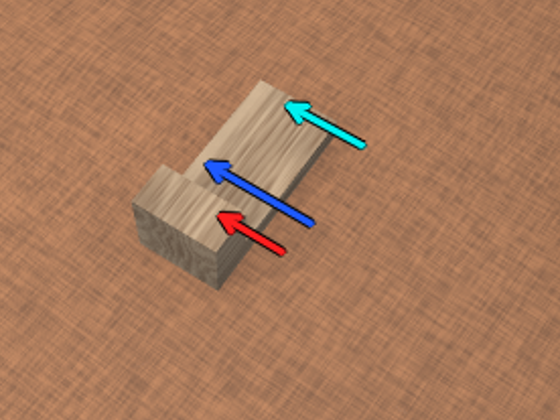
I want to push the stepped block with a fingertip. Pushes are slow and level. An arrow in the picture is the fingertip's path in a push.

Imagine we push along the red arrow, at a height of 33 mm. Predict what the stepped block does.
It slides, and turns clockwise by about 15° (seen from above).
